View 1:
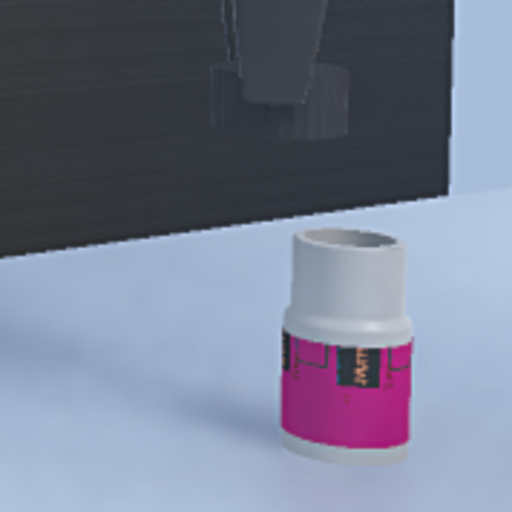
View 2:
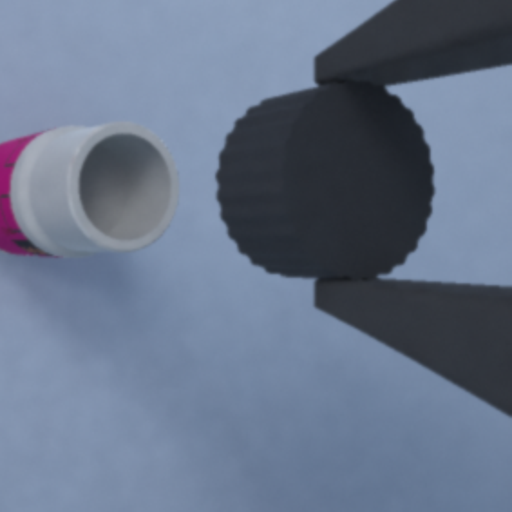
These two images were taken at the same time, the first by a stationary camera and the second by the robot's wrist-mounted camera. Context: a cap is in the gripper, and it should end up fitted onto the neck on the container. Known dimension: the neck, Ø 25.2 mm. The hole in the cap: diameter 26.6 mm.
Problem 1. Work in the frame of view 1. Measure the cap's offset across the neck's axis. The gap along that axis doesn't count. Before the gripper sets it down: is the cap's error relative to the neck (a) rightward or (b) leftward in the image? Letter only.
b
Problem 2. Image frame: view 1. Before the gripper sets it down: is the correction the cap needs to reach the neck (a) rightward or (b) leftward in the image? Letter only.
a
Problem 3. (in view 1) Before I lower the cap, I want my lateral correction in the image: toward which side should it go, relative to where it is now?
The right.
